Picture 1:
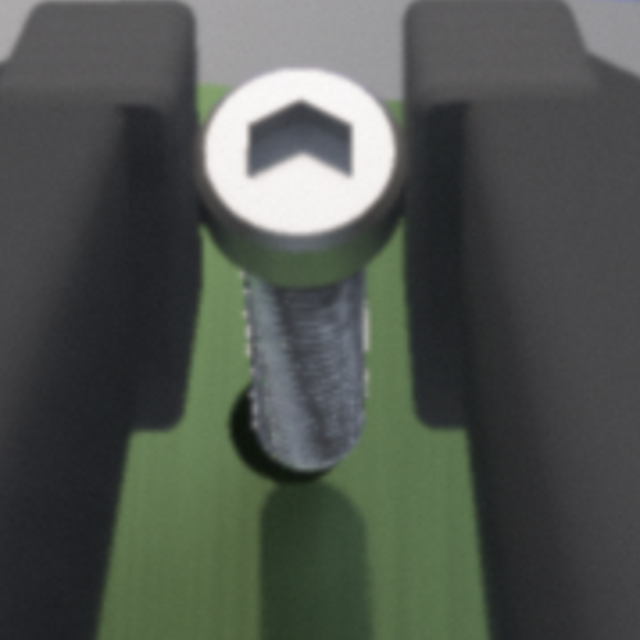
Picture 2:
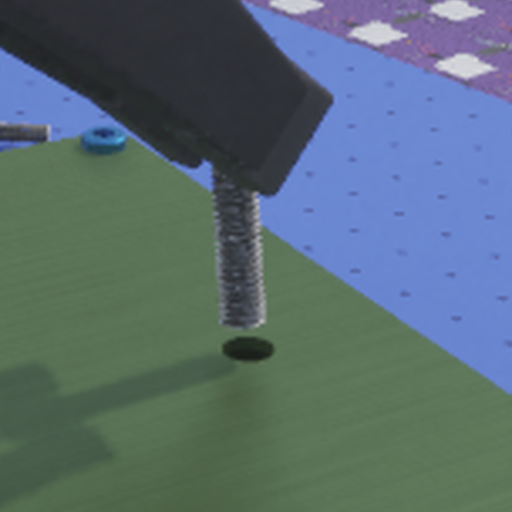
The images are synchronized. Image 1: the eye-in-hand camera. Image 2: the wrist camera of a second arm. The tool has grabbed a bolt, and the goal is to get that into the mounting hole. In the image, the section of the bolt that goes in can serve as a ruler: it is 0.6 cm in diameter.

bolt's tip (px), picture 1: [310, 421]
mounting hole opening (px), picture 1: [288, 427]
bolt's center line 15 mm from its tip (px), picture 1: [305, 296]
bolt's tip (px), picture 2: [242, 322]
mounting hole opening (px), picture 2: [248, 349]
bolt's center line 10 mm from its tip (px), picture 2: [238, 246]
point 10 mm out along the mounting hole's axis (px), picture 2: [250, 278]
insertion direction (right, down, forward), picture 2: [-0.04, 0.89, 0.45]
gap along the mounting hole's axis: 4.4 mm
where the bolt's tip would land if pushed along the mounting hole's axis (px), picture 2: [241, 353]
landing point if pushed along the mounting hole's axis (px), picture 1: [299, 452]

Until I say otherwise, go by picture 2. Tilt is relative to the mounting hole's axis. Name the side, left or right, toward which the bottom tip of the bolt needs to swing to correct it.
left

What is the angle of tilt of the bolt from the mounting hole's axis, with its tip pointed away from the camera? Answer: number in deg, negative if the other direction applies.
-7

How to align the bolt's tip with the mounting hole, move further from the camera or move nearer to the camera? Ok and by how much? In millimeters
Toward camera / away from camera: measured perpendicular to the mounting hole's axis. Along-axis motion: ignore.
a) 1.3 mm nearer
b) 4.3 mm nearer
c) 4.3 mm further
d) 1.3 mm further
d

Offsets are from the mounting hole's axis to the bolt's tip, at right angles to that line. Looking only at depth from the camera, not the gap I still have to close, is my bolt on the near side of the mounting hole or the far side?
It's on the near side.

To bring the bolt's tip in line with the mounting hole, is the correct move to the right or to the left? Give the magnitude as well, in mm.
0.9 mm right

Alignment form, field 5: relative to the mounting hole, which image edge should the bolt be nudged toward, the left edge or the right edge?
Right edge

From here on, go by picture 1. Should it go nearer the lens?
No

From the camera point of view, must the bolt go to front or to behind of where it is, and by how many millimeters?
To behind, 1.2 mm

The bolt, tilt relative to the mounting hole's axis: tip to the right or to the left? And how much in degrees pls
8 degrees right
